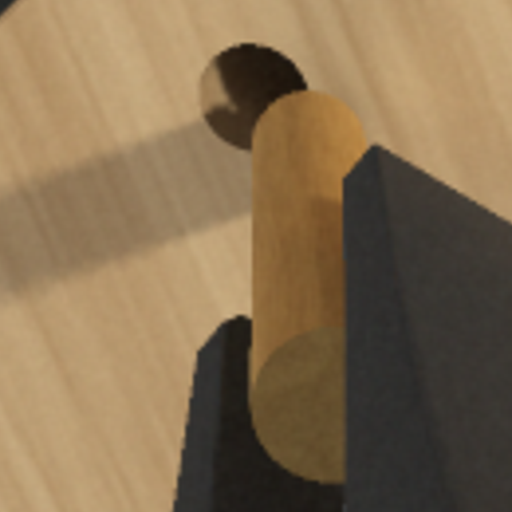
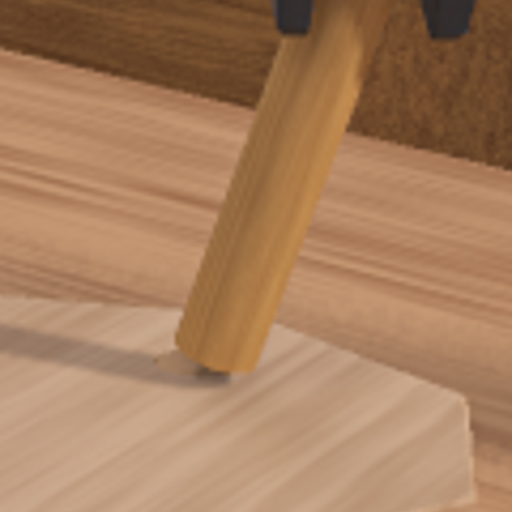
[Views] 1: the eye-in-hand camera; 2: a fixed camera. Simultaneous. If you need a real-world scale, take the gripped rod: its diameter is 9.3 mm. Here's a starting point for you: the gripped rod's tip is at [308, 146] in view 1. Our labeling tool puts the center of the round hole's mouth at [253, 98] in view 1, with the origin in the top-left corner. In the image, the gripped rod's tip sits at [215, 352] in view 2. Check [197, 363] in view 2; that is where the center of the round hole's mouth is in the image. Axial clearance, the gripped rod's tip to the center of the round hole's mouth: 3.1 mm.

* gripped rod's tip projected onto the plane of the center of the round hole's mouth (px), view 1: [316, 133]
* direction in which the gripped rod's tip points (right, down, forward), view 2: [-0.29, 0.86, 0.42]
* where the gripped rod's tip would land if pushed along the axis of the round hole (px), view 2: [212, 380]
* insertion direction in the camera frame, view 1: [0.25, -0.30, 0.92]
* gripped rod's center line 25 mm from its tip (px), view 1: [317, 231]
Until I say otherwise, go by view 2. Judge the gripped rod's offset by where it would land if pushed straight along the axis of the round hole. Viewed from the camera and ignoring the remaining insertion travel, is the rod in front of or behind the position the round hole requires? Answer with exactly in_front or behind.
in_front
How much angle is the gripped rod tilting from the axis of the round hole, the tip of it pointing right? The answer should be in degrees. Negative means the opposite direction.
-14
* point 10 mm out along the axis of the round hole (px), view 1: [224, 140]
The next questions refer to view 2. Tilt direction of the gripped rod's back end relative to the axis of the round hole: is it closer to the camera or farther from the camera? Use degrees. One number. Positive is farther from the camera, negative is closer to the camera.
-5
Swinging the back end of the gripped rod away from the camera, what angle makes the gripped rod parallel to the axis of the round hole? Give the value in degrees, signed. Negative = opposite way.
5
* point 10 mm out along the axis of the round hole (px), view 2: [204, 274]
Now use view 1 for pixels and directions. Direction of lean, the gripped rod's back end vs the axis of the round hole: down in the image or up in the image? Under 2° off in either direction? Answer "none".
up
